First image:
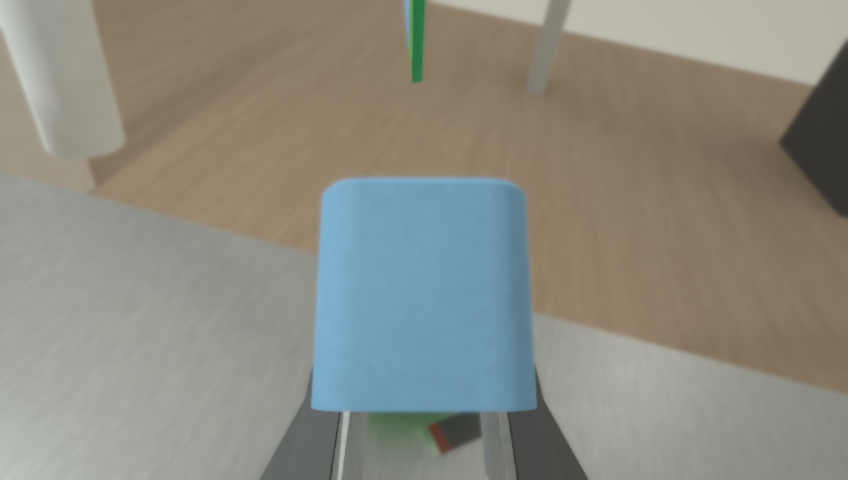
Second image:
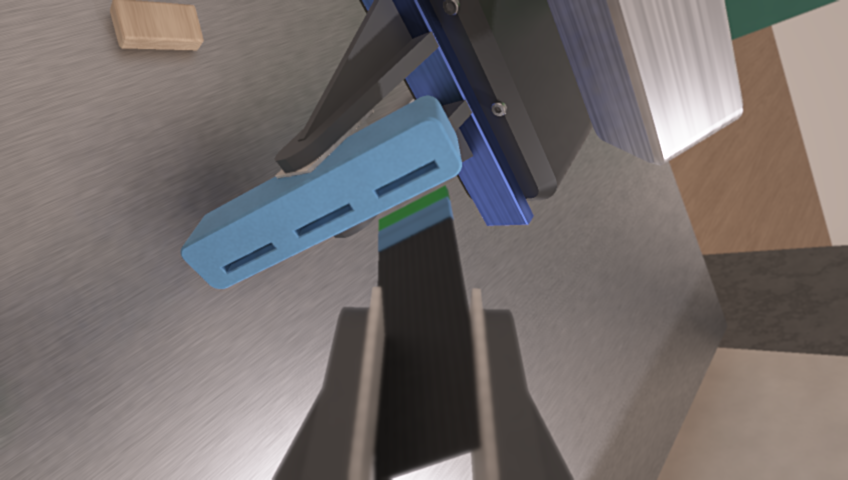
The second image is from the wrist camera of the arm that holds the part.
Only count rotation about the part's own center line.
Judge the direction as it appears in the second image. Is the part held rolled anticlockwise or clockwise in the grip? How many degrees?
30 degrees anticlockwise
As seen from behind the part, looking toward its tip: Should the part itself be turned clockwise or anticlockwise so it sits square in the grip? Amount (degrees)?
30 degrees clockwise
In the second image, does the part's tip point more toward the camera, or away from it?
away
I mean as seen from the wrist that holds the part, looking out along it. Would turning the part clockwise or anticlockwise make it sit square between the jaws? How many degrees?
30 degrees clockwise
